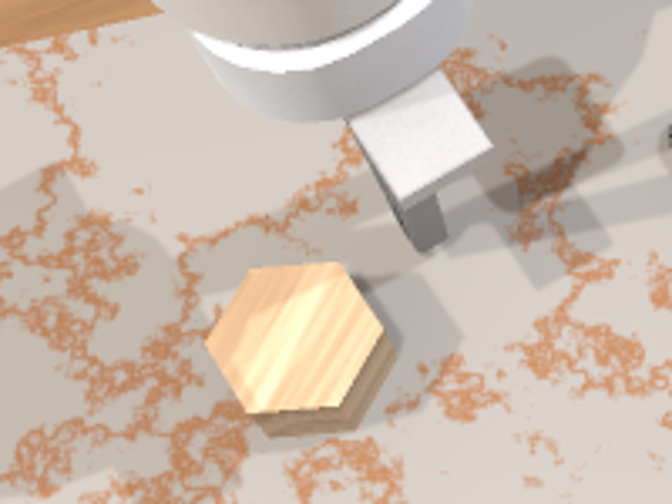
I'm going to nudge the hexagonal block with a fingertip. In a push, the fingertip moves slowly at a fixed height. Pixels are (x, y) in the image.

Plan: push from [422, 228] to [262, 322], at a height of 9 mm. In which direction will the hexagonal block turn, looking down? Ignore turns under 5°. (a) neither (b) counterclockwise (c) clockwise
b
